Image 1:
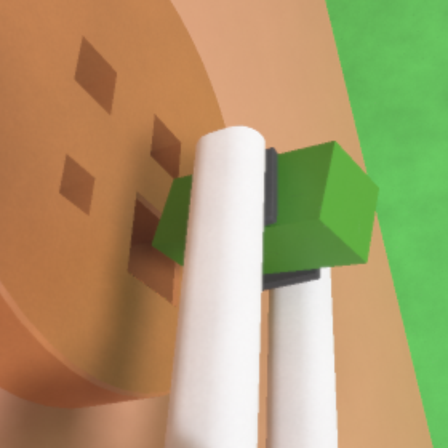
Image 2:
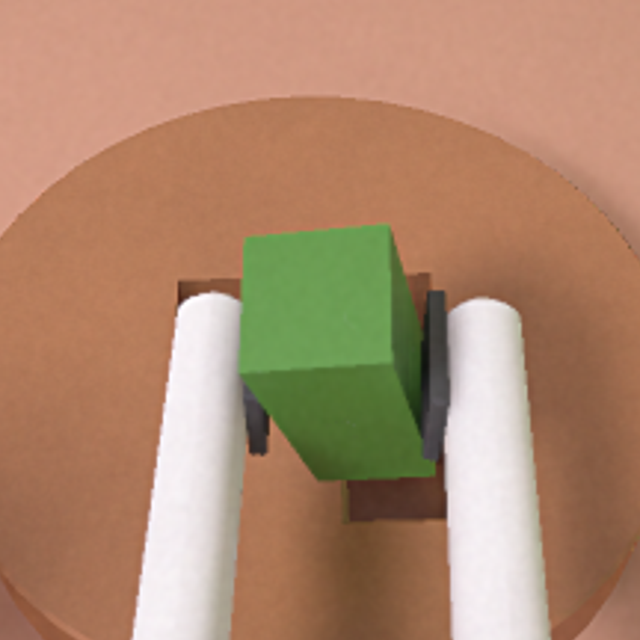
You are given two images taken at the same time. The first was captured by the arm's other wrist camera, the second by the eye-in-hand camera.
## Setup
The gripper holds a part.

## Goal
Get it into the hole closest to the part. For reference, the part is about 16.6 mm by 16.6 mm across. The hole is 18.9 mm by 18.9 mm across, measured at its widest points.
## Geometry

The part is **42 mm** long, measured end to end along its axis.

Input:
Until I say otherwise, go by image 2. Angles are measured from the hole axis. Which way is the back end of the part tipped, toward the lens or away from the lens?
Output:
Toward the lens
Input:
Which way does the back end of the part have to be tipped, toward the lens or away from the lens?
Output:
Away from the lens
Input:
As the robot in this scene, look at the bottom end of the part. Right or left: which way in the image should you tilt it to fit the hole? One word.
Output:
left
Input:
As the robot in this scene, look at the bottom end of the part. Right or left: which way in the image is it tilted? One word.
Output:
right
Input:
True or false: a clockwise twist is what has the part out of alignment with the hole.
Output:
True
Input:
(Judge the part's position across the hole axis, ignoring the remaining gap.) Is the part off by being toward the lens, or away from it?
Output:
Toward the lens, 1 mm.
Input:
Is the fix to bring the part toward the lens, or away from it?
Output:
Away from the lens, 1 mm.
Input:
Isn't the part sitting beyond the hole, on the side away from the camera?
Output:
No
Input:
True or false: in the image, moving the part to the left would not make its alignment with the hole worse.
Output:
False
